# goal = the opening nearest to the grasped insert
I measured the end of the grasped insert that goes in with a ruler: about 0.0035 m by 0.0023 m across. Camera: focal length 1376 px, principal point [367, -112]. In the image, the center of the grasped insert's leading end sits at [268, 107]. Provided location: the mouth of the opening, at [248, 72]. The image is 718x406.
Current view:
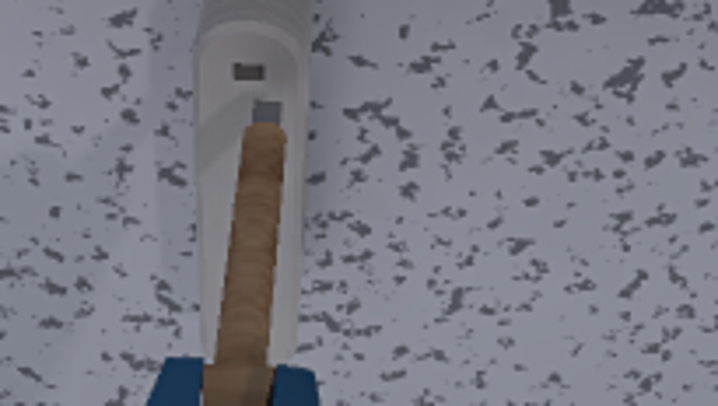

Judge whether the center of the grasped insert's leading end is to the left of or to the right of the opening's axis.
right
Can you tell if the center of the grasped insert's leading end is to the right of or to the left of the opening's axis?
right
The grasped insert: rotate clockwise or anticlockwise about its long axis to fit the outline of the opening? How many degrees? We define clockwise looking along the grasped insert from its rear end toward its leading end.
Hard to tell from this view: probably between 18 degrees clockwise and 23 degrees anticlockwise. I'd look again from closer, or from another side.
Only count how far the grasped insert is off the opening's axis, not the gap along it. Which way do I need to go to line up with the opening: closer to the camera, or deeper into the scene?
Closer to the camera.
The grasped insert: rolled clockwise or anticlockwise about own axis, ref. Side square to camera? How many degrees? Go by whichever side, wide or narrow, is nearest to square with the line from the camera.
Unclear from this view: probably between 15 degrees clockwise and 26 degrees anticlockwise. A closer look or another angle would help.
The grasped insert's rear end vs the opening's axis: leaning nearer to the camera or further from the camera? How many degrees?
0 degrees
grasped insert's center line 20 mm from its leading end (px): [254, 231]
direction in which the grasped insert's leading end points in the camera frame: [0.02, -0.58, 0.81]
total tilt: 0 degrees
